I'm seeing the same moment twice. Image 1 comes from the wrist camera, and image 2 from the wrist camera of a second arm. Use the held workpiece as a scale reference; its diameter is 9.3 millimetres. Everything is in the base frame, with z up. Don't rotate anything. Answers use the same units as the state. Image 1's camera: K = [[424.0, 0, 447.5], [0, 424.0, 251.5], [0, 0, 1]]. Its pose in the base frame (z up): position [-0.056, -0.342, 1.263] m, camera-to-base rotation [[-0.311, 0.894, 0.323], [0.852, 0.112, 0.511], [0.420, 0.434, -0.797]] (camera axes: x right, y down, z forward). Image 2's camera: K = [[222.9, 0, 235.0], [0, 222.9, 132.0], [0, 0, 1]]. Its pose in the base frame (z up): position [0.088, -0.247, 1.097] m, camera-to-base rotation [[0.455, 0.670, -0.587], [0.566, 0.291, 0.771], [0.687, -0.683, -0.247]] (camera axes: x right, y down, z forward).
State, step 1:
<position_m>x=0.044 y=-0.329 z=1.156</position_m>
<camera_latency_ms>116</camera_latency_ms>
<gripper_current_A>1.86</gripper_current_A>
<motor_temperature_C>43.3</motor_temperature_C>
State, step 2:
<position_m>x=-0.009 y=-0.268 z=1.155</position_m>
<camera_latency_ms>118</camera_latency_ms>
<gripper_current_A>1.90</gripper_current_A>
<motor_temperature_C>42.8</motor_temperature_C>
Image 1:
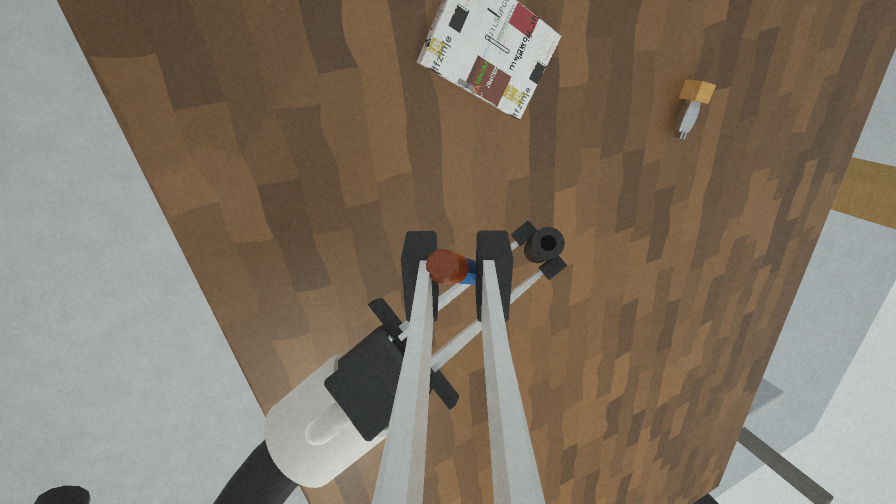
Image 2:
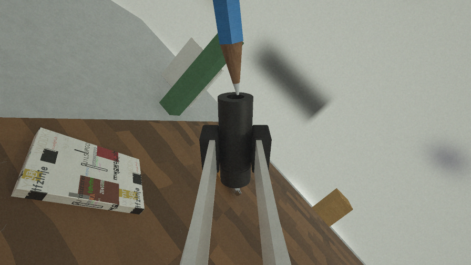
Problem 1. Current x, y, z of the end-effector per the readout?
x=-0.009 y=-0.268 z=1.155
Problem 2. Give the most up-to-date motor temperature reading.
42.8 C
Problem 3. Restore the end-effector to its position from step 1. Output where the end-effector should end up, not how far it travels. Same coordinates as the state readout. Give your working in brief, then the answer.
Now at x=-0.009 y=-0.268 z=1.155
Move by x=0.053 y=-0.061 z=0.001
x: -0.009 + 0.053 = 0.044
y: -0.268 - 0.061 = -0.329
z: 1.155 + 0.001 = 1.156
=> x=0.044 y=-0.329 z=1.156
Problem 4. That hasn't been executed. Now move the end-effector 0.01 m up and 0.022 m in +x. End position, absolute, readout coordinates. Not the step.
x=0.013 y=-0.268 z=1.165
